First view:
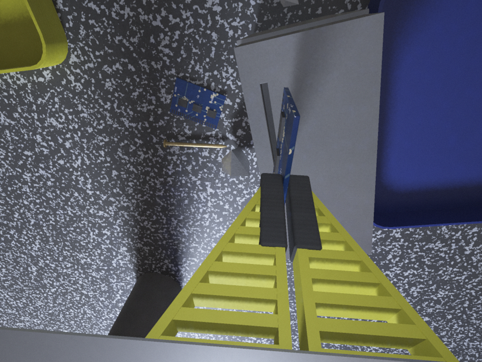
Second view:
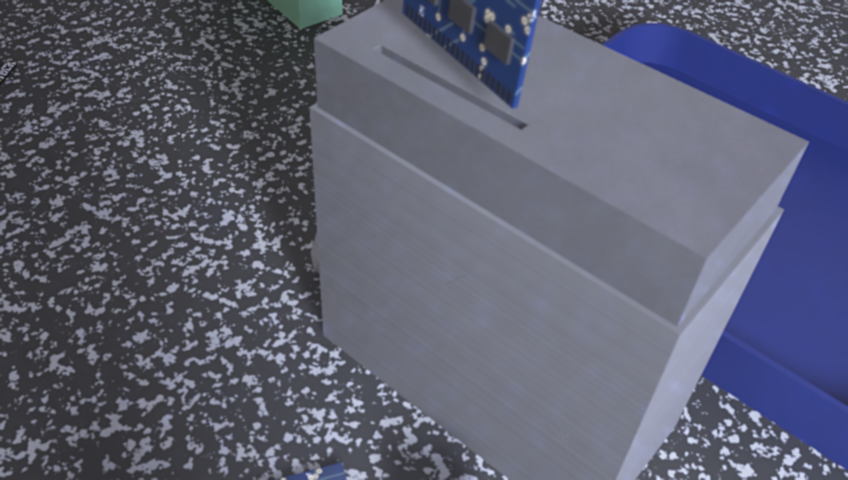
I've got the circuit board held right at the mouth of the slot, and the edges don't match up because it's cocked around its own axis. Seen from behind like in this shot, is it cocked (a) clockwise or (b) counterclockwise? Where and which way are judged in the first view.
a

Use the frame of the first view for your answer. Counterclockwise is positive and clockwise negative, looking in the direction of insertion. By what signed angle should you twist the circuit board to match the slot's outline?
+15°

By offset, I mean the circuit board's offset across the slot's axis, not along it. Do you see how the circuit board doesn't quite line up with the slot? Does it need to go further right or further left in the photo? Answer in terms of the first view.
It needs to go further left.

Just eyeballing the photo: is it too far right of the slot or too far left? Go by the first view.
It's too far right.

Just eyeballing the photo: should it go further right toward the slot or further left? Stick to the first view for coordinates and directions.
It should go further left.

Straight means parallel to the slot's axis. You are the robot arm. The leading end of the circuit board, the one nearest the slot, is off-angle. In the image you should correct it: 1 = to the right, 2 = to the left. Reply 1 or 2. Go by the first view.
1

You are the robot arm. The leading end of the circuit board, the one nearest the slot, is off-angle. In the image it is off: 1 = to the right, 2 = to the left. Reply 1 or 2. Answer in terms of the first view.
2

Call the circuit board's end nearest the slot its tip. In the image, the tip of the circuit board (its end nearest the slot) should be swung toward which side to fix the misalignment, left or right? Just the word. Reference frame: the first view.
right
